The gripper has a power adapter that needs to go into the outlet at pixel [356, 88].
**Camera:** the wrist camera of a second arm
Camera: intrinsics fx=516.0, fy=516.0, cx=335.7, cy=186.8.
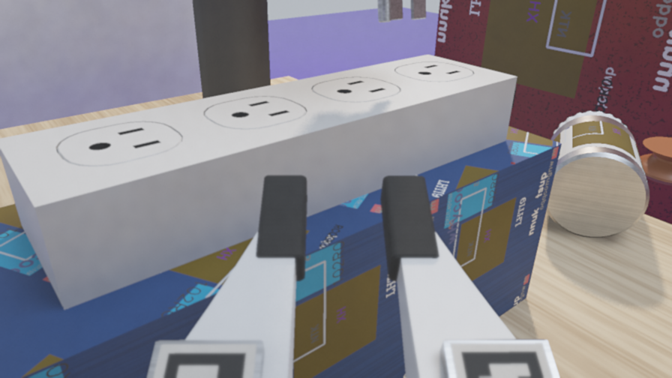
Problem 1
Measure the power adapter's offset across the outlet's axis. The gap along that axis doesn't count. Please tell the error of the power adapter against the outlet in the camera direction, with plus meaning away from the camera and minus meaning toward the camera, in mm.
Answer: +7 mm
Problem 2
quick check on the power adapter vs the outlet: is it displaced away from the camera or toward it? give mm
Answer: away from the camera, 7 mm
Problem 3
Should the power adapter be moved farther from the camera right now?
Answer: No
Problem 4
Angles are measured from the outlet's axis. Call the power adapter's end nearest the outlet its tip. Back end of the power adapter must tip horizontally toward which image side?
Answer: Right
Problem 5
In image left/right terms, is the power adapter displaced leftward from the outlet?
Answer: No
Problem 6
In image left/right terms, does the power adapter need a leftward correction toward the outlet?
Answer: Yes
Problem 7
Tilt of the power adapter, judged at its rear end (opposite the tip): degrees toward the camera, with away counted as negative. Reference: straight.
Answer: -7°
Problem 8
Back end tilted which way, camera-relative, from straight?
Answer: Away from the camera.
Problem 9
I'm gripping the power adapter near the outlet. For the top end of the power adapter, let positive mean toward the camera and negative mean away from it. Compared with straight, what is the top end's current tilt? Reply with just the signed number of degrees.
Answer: -7
